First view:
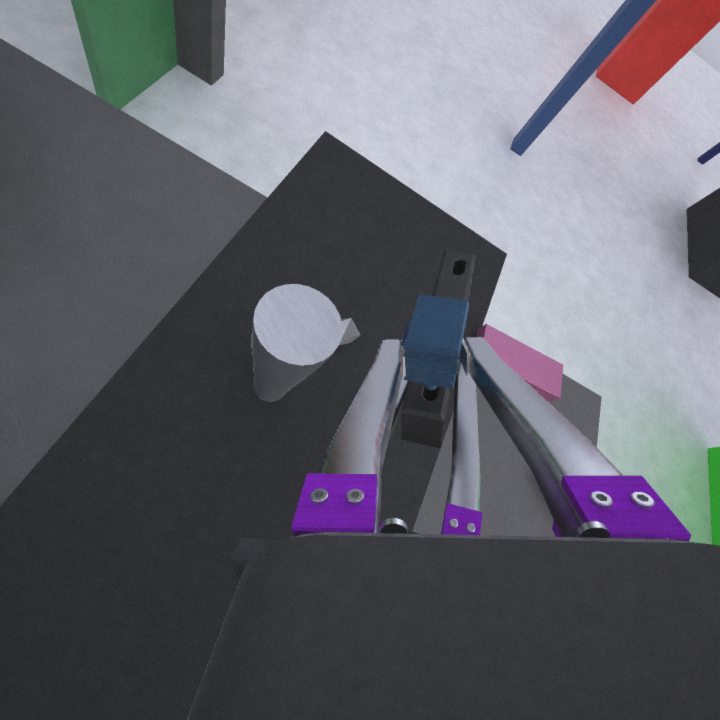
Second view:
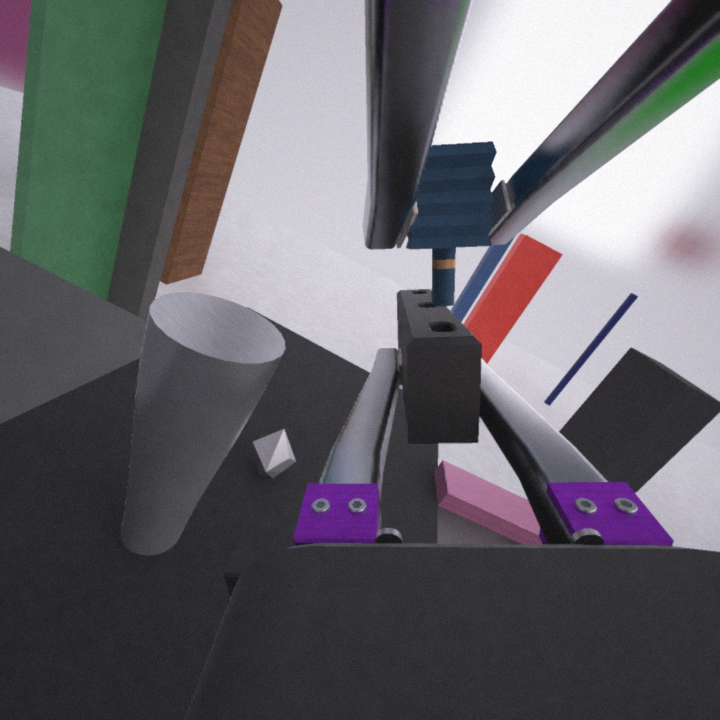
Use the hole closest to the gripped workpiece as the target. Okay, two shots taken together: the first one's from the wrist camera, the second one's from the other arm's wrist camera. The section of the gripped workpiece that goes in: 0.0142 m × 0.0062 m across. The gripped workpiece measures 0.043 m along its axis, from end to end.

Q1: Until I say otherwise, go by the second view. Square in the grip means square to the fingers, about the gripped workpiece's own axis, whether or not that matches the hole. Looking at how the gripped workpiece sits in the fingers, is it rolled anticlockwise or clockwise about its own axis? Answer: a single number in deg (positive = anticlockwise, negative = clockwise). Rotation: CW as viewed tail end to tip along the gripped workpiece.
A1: -15
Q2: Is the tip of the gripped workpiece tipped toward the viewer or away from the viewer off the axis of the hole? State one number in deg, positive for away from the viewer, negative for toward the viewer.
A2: 0
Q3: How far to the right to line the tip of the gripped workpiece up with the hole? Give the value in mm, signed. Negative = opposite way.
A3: -0.1
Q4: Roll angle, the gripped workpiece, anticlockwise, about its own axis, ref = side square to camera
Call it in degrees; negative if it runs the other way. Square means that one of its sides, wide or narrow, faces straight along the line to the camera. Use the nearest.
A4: 8
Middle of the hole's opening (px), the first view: (431, 387)
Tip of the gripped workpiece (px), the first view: (432, 378)
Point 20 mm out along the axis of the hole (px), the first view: (433, 364)
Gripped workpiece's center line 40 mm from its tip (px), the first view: (437, 326)
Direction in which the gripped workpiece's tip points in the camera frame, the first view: [0.10, 0.59, 0.80]
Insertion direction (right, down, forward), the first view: [0.11, 0.60, 0.80]
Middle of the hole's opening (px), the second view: (441, 326)
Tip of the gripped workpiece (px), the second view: (442, 303)
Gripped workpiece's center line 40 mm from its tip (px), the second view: (444, 167)
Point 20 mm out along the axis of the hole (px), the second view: (442, 264)
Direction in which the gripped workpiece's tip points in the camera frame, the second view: [0.04, 0.96, 0.29]
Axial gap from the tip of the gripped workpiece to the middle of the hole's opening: 7.7 mm
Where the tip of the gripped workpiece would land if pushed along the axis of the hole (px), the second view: (442, 326)
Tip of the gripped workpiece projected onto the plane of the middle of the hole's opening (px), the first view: (431, 387)
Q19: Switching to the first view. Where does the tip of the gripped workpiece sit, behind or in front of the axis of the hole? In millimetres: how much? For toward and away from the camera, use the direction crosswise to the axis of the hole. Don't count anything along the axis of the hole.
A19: Behind, 0.2 mm
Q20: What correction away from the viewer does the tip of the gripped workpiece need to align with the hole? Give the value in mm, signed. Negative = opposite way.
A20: -0.2
